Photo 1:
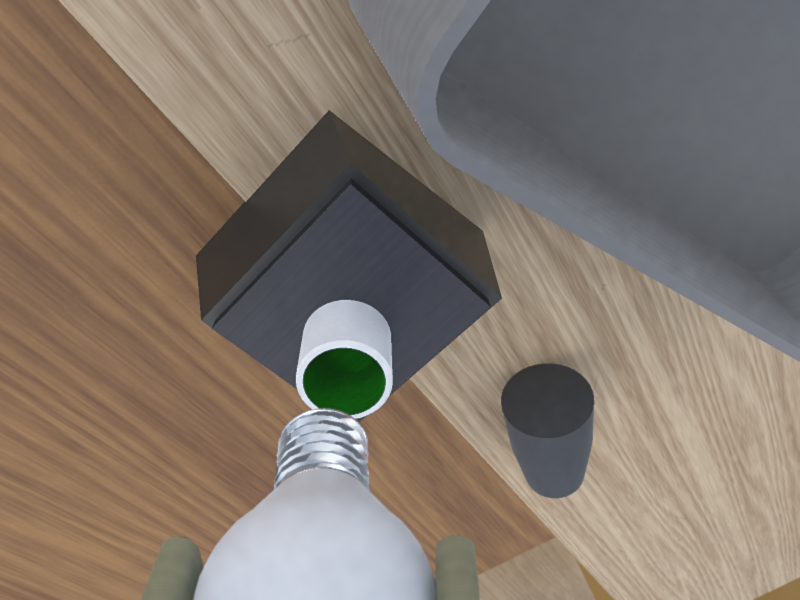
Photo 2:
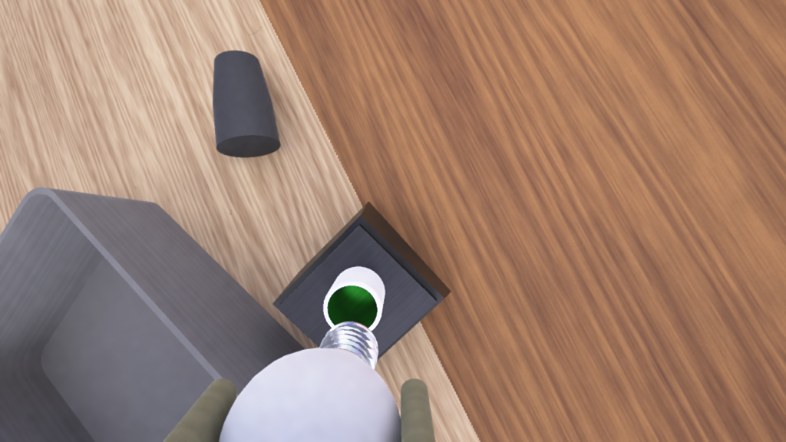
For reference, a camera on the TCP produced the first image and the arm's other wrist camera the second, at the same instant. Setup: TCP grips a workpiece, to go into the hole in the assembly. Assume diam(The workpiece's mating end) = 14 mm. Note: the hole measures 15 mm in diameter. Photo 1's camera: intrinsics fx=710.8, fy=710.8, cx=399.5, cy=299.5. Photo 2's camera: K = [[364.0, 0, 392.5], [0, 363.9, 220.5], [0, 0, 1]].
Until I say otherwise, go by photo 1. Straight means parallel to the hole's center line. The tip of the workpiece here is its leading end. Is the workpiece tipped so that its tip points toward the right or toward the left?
Its tip points toward the left.
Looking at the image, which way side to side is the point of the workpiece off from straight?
Left
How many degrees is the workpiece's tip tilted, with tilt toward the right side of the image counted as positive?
-2°
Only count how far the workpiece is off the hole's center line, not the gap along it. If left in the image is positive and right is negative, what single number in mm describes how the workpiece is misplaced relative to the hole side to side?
+2.7 mm
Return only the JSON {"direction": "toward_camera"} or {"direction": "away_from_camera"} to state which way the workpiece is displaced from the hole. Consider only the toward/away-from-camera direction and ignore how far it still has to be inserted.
{"direction": "toward_camera"}
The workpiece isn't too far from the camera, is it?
No, it isn't.
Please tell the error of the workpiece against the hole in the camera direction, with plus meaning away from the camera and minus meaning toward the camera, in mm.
-1.6 mm
